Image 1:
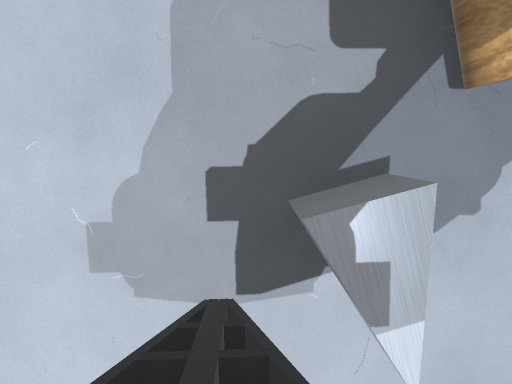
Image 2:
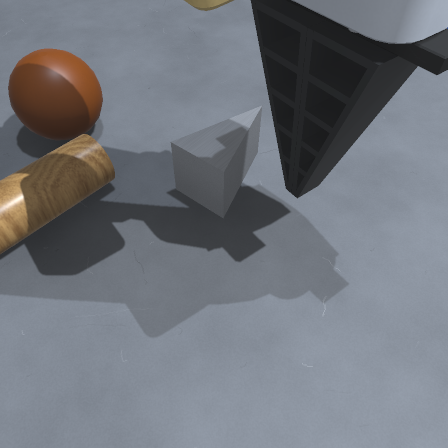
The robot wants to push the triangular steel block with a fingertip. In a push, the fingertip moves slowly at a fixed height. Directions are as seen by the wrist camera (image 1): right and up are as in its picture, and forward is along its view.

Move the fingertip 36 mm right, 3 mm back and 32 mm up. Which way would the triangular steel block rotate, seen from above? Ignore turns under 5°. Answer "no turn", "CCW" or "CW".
CW

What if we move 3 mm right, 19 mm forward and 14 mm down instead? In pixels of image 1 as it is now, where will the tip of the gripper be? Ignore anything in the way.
[232, 342]

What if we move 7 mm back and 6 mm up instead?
[217, 310]
